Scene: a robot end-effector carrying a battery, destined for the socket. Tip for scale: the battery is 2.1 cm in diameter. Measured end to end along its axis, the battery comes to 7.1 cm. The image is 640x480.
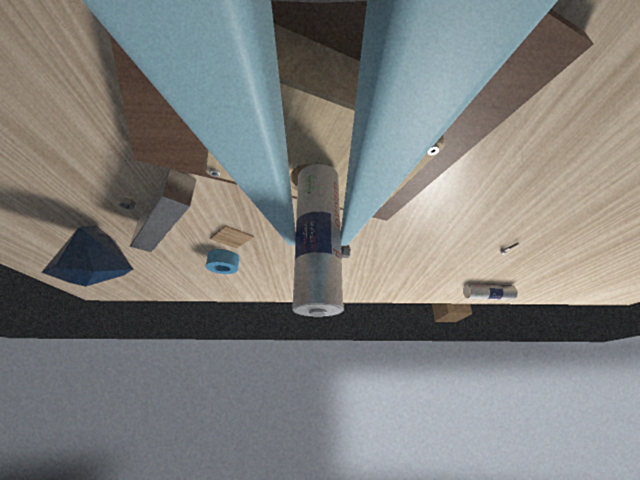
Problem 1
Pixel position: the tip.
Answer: [318, 177]
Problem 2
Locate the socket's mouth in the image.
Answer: [310, 179]
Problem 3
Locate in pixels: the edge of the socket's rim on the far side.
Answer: [310, 192]
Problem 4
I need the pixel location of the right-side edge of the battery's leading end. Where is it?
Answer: [338, 177]
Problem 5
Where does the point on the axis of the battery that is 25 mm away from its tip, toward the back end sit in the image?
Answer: [318, 218]
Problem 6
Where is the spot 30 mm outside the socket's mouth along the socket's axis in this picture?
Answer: [309, 227]
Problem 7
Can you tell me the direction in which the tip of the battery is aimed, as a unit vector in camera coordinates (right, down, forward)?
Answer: [0.00, -0.89, 0.45]
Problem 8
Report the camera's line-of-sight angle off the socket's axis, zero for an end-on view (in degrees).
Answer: 50
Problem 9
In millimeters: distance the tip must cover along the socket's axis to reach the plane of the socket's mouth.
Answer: 2.7 mm
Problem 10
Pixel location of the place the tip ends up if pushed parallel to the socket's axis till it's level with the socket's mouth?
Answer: [318, 173]
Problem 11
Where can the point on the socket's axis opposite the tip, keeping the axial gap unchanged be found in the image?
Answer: [309, 183]
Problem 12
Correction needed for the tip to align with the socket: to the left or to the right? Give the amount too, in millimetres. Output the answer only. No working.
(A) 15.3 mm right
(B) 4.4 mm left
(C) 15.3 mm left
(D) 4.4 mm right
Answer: B
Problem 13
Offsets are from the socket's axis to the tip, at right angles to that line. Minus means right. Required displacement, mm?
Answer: 4.4 mm
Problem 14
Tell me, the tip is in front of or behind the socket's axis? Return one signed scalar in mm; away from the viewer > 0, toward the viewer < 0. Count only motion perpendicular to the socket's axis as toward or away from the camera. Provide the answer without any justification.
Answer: -5.3
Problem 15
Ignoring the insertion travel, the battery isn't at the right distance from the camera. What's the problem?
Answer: It's too close to the camera.
